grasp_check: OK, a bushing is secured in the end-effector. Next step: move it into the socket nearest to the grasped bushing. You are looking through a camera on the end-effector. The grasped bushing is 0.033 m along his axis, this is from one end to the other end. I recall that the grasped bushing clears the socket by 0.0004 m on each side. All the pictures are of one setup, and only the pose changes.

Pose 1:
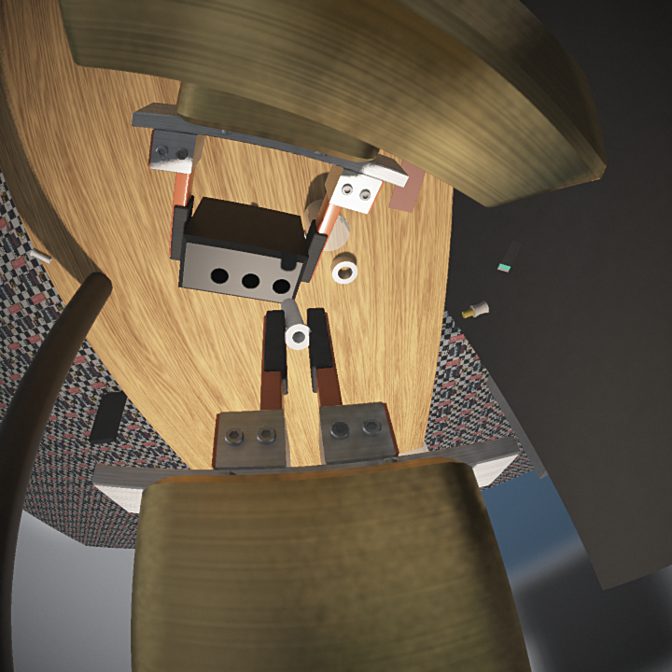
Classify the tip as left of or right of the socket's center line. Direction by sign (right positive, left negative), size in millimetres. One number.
+3
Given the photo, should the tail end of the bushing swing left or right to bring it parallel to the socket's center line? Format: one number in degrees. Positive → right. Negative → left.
-3.6
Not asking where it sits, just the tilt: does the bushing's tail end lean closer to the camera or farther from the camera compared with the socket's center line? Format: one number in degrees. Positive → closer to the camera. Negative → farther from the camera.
+18.1
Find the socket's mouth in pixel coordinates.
(281, 286)

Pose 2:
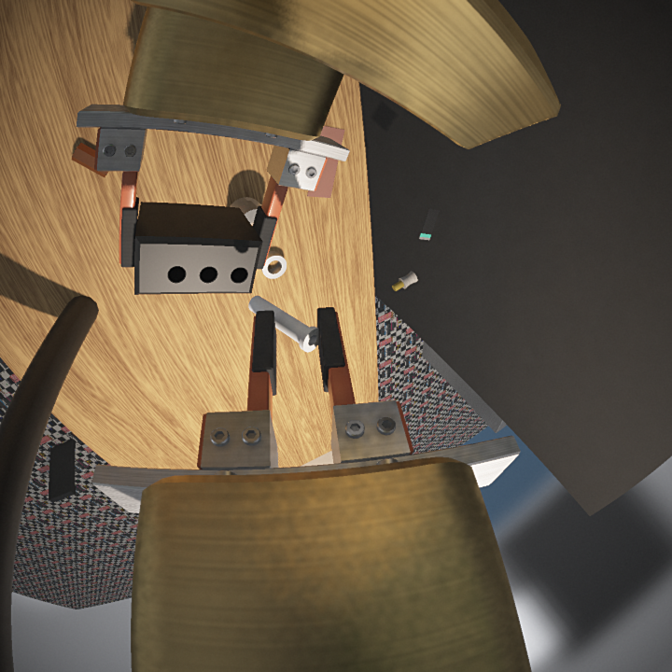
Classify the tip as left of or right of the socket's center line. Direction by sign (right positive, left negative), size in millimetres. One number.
+1
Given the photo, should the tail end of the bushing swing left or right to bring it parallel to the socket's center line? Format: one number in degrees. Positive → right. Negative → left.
-21.5
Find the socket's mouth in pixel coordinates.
(239, 275)

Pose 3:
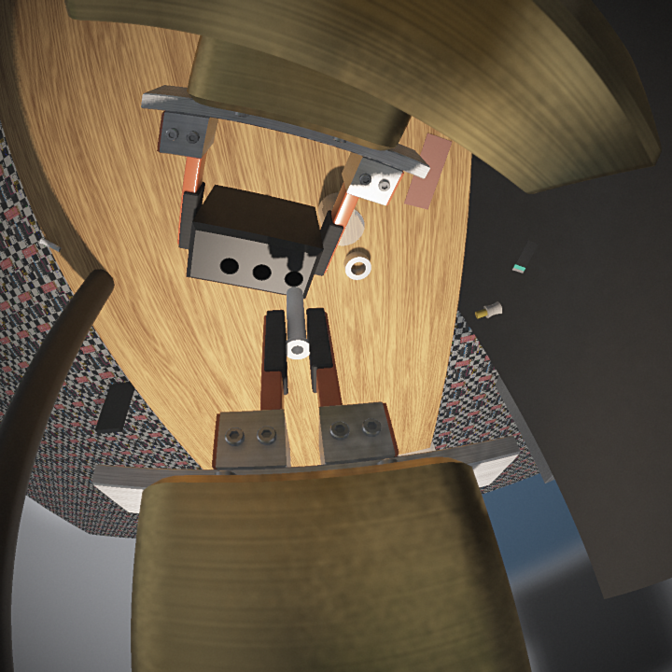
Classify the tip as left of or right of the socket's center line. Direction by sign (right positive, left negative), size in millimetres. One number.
0
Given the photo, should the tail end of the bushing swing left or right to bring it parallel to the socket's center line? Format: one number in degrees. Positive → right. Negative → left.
0.0
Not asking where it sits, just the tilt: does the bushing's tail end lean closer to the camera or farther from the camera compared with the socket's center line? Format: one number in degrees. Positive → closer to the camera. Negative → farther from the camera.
0.0
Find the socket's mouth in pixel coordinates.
(293, 279)

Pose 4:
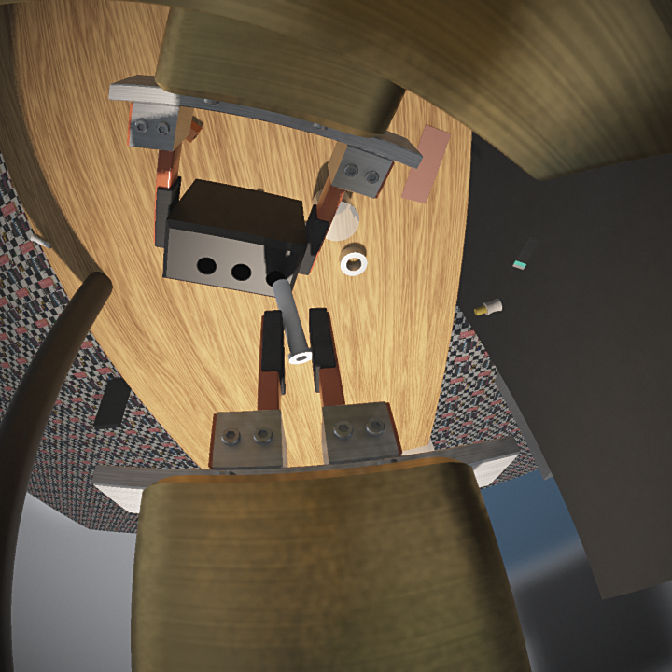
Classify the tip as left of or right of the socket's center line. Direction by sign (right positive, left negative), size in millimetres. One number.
+2
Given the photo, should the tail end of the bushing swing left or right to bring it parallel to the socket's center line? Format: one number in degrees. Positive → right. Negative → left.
-13.2
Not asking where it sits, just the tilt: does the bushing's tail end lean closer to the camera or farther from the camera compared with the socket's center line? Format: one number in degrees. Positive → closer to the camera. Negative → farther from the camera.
-18.8
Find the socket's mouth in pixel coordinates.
(275, 279)
